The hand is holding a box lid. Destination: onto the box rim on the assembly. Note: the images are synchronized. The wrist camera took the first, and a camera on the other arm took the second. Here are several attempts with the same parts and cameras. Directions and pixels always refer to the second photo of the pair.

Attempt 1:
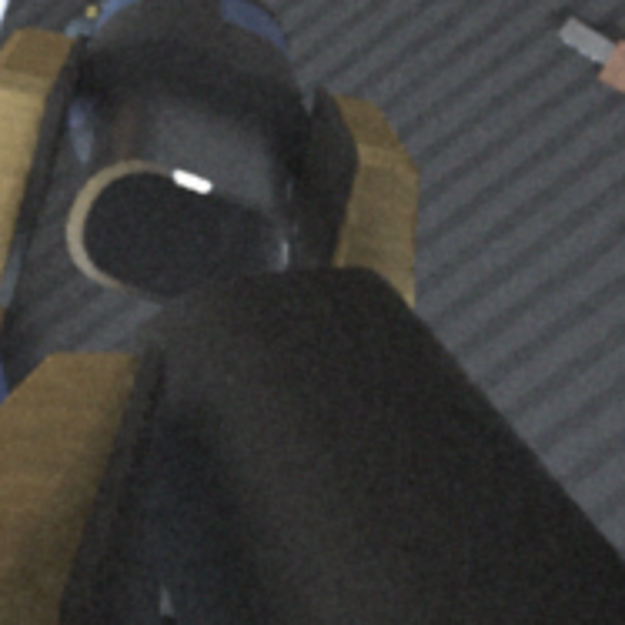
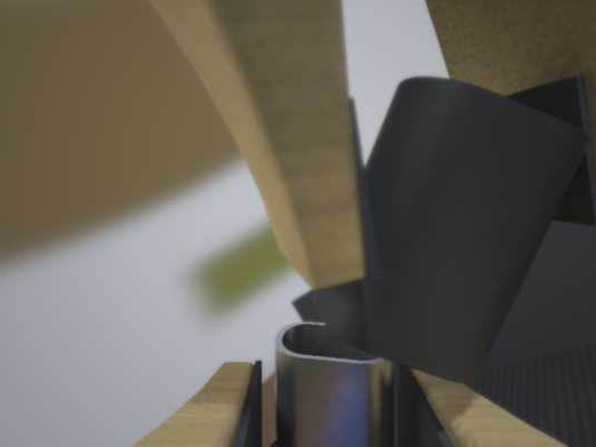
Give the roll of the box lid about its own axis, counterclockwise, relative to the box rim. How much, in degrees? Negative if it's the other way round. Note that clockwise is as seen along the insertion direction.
13
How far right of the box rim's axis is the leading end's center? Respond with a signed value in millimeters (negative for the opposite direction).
7.5
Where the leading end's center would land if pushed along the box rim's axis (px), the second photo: (390, 361)

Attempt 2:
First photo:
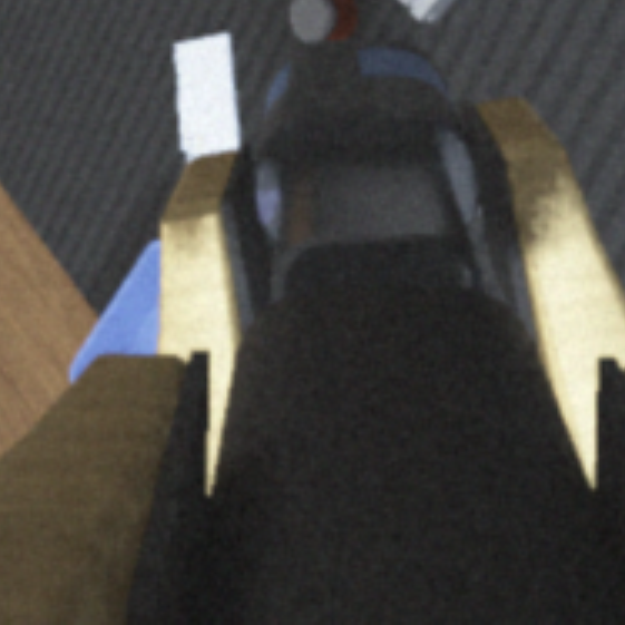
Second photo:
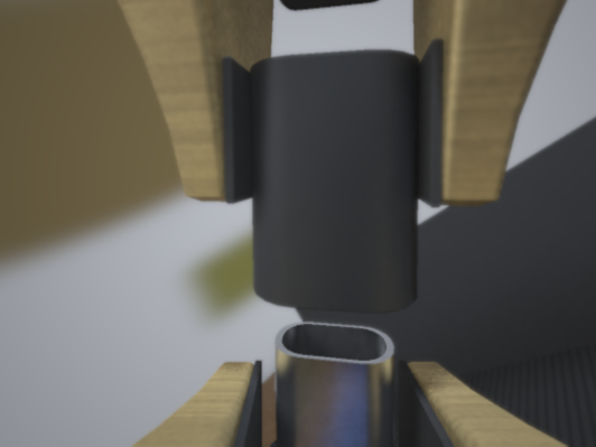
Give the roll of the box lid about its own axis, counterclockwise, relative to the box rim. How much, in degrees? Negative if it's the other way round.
1
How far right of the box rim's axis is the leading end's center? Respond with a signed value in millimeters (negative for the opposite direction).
0.0
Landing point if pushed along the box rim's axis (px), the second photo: (333, 348)

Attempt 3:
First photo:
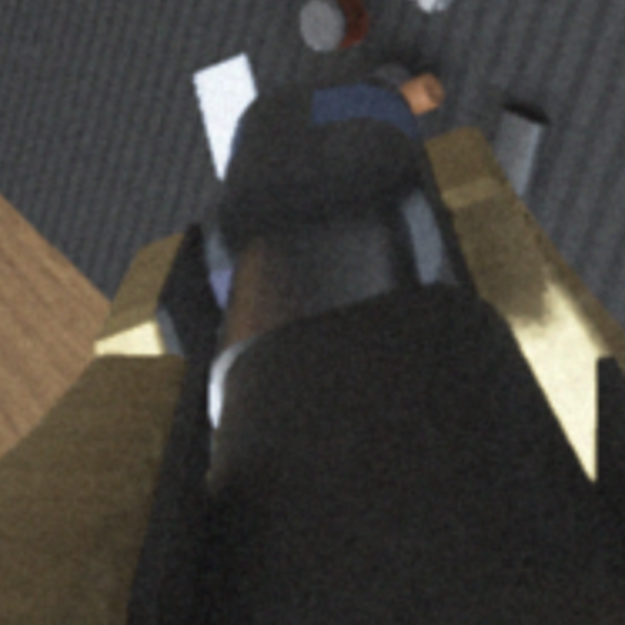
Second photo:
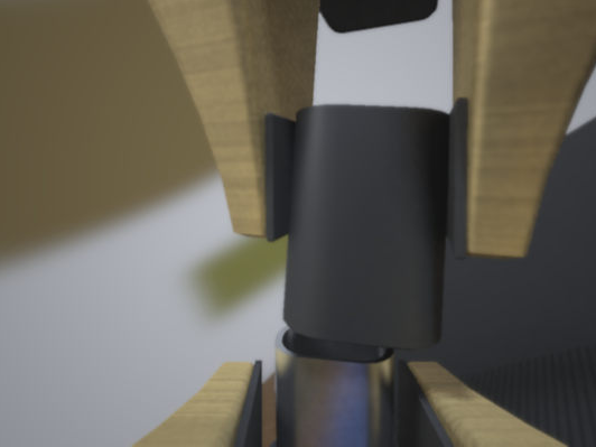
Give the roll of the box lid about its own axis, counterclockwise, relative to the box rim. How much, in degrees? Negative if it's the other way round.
5
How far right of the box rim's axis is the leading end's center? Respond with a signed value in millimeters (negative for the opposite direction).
3.5
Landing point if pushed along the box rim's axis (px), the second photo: (358, 342)

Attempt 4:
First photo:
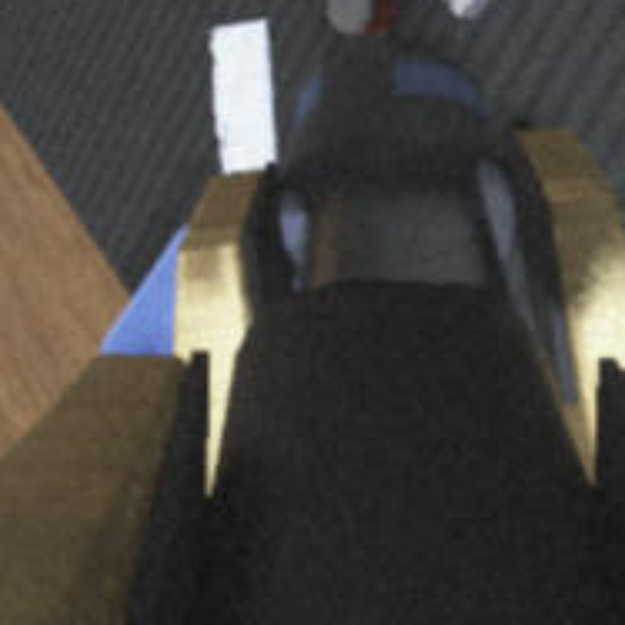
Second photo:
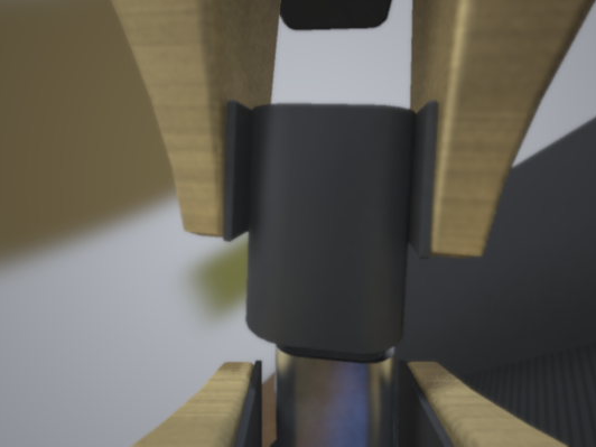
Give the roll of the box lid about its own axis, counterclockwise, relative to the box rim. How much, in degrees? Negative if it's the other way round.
3
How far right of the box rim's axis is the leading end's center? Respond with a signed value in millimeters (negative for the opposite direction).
-1.4
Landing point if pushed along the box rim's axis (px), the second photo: (322, 343)

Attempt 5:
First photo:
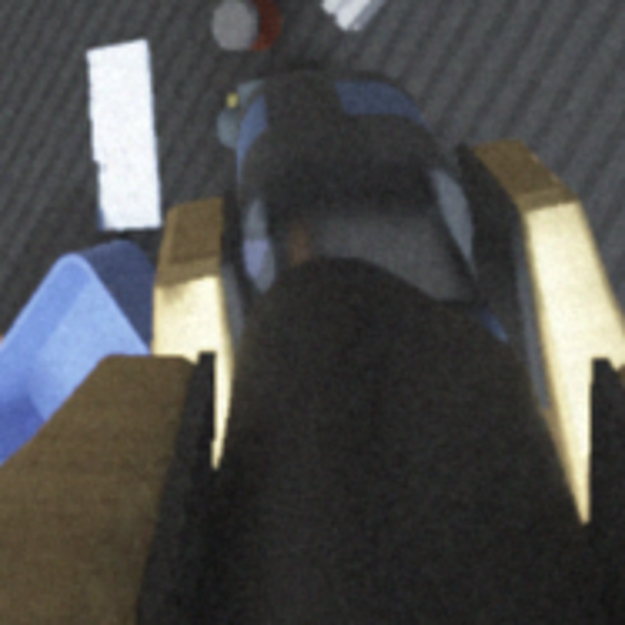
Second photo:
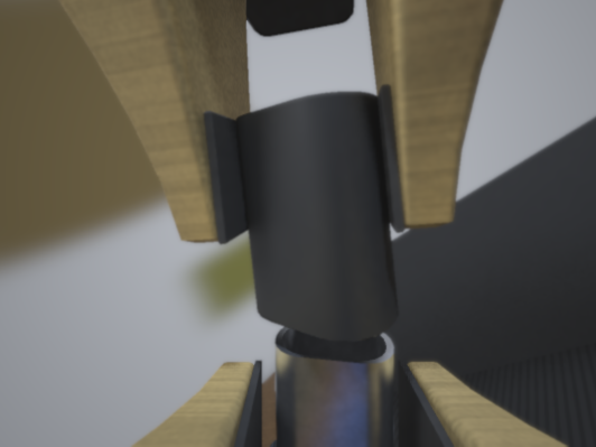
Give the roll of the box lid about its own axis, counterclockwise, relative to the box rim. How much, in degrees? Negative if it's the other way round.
-29
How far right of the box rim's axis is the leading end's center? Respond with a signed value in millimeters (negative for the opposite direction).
-1.3
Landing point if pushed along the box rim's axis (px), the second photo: (323, 335)

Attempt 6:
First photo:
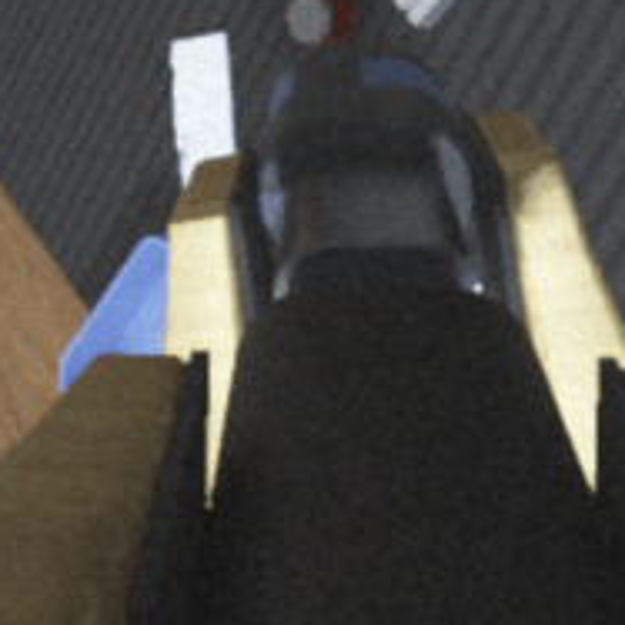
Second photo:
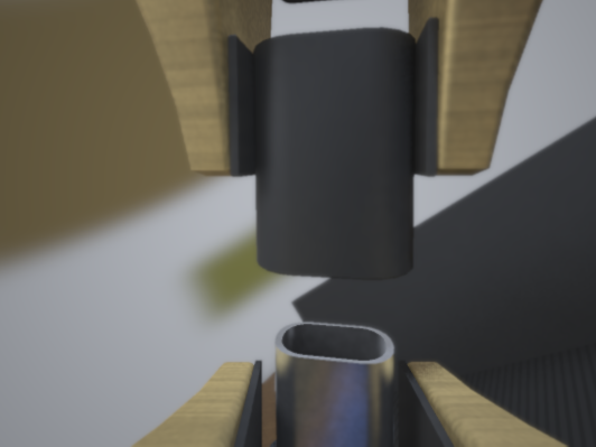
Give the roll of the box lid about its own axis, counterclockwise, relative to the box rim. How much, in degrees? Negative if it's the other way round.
0
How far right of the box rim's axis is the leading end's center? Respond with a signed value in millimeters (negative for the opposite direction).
0.0
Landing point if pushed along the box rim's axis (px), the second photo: (333, 340)
